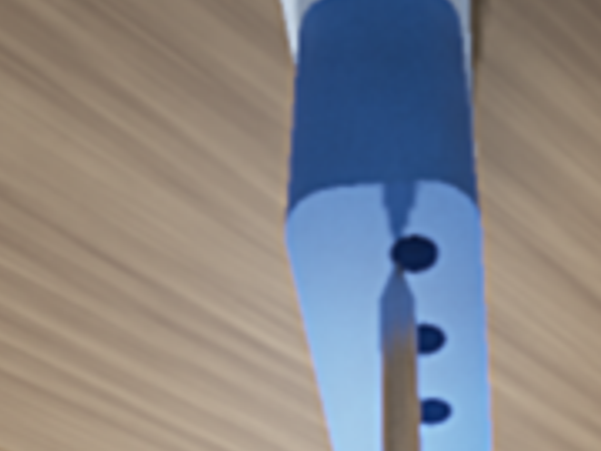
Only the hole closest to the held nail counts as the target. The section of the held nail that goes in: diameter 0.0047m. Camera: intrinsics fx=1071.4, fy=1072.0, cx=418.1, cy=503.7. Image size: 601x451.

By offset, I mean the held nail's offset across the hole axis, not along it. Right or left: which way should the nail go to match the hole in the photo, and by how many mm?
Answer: Right, 2.4 mm
